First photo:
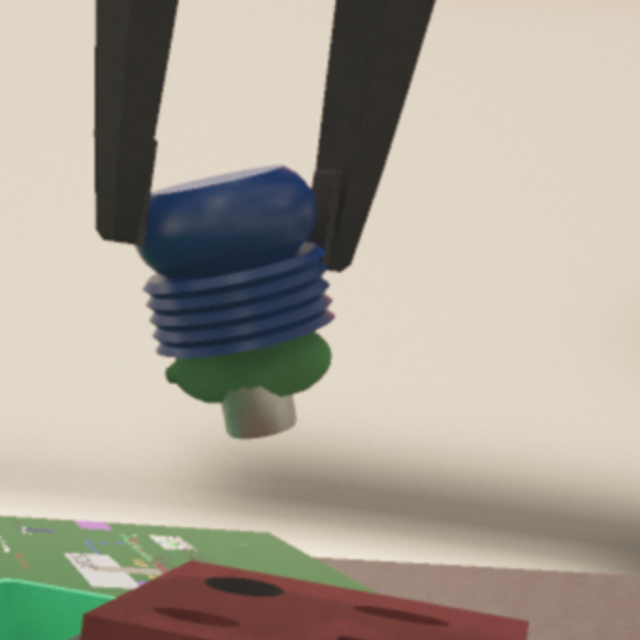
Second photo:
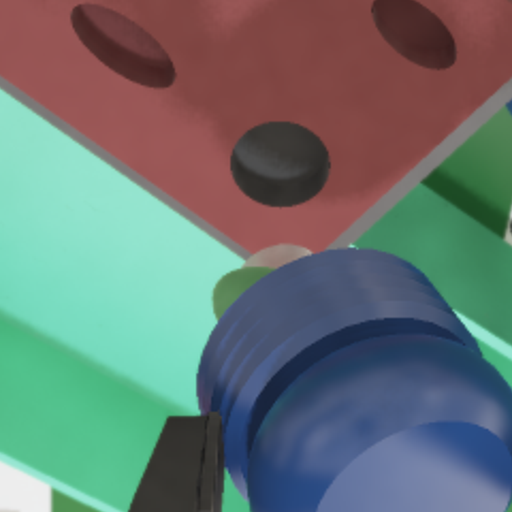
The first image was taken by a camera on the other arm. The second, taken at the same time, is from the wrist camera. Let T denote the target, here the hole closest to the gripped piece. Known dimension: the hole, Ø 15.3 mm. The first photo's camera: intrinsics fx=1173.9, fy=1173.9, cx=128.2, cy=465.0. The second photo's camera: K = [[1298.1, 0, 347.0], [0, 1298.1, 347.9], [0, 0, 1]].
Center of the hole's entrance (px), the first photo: (244, 586)
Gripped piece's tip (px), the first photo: (262, 428)
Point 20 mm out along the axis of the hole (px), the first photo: (256, 482)
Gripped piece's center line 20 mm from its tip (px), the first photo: (242, 323)
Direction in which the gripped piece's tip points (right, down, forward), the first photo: [0.21, 0.94, 0.27]
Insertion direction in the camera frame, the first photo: [-0.11, 0.99, 0.12]
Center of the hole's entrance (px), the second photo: (280, 165)
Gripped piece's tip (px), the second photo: (276, 285)
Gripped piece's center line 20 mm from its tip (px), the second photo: (329, 370)
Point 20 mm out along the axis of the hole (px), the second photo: (277, 239)
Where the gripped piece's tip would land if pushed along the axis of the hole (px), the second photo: (280, 167)
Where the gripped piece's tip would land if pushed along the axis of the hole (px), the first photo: (242, 585)
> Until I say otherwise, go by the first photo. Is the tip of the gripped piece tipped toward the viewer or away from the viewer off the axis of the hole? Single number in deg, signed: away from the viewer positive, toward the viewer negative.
12
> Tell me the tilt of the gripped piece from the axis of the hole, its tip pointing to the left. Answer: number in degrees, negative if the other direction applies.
-17
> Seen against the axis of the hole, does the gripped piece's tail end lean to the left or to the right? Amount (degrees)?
17° left
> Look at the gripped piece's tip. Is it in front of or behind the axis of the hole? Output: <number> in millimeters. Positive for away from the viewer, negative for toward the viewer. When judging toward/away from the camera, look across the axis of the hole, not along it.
0
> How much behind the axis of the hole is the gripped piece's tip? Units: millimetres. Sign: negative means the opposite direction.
0
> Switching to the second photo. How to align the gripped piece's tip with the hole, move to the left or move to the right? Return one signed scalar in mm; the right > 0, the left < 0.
0
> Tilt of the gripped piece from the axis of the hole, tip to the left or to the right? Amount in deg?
20° left
